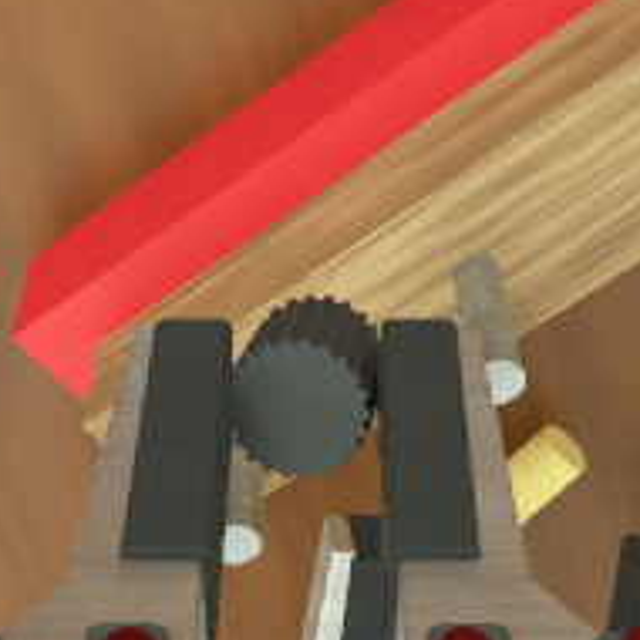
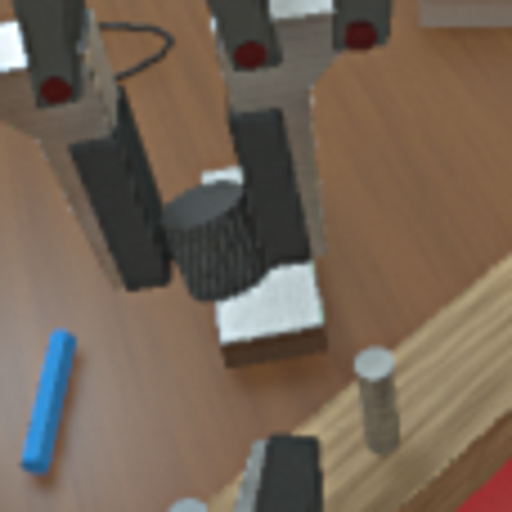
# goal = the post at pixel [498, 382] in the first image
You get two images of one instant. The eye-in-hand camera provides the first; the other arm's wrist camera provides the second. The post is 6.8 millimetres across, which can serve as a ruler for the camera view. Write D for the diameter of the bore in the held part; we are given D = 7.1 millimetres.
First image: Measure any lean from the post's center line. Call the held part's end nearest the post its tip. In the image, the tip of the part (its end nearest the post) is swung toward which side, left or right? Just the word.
right
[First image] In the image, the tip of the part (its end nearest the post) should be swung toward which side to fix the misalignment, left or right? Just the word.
left
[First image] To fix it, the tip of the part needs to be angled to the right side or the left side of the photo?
It needs to be angled to the left side.
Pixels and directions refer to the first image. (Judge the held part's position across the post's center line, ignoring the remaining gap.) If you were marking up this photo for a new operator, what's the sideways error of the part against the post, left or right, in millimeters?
Left, 20.8 mm
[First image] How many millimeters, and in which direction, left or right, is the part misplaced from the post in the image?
20.8 mm, left
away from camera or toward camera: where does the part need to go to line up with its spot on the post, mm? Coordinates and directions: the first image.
away from camera, 16.3 mm
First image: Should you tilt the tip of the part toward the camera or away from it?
toward
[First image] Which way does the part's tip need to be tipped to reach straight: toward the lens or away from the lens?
Toward the lens, by 18°.
